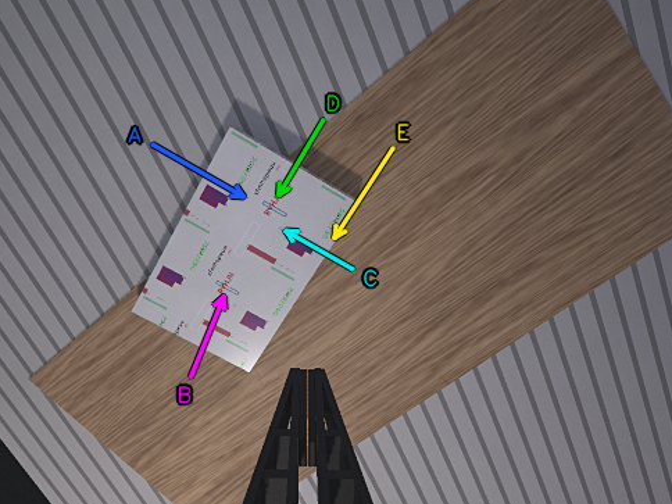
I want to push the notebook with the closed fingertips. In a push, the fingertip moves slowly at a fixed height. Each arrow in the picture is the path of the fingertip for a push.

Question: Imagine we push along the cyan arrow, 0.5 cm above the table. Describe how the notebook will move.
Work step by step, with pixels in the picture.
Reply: The push goes from (352, 269) to (285, 230).
In the picture, it goes mostly left.
The center of mass is at (241, 256).
The push's line passes above the center of mass.
Pushing left, above the center of mass, turns it counterclockwise.
Answer: It slides, and turns counterclockwise by about 20° (seen from above).
